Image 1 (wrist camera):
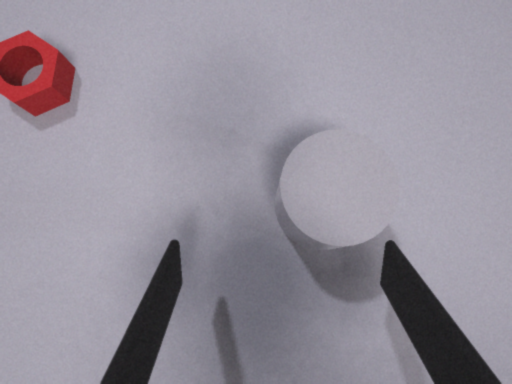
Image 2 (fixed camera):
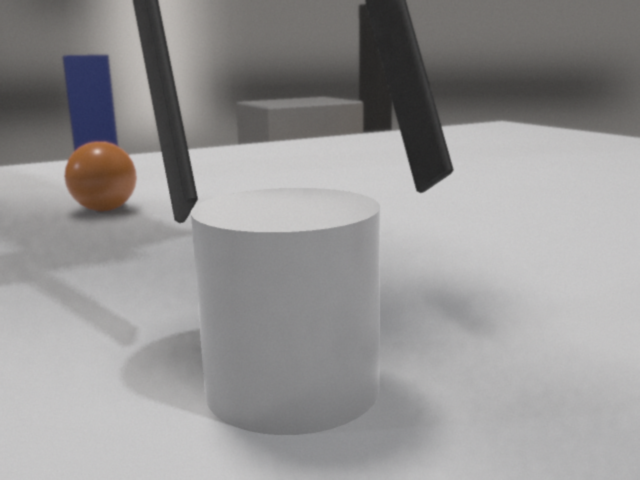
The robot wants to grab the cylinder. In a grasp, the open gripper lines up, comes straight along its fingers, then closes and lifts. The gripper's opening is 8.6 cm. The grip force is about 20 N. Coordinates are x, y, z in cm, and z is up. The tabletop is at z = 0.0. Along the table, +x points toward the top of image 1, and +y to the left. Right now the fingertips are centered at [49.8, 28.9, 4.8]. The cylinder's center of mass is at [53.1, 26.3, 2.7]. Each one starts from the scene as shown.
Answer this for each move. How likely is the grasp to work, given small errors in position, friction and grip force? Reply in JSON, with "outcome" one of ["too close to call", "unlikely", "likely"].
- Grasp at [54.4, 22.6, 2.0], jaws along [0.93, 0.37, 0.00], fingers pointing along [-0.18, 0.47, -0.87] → {"outcome": "unlikely"}
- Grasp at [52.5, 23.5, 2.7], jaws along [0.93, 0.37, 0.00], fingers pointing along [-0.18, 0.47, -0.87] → {"outcome": "unlikely"}
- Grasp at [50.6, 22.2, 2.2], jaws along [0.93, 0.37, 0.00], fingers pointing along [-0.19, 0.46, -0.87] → {"outcome": "unlikely"}
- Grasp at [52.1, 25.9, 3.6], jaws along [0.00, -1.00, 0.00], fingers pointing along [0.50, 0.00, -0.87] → {"outcome": "likely"}
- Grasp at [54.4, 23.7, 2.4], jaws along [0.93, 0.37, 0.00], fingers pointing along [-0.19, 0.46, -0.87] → {"outcome": "unlikely"}
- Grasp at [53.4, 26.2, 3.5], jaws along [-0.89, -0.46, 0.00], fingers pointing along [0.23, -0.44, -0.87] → {"outcome": "likely"}
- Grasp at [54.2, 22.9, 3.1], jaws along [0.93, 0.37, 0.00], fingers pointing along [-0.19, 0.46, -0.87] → {"outcome": "unlikely"}
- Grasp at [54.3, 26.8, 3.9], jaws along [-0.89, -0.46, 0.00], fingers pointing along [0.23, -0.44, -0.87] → {"outcome": "likely"}
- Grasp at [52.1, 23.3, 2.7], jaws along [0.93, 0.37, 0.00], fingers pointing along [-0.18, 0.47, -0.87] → {"outcome": "unlikely"}
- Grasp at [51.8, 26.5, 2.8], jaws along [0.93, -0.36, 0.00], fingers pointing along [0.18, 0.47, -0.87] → {"outcome": "likely"}
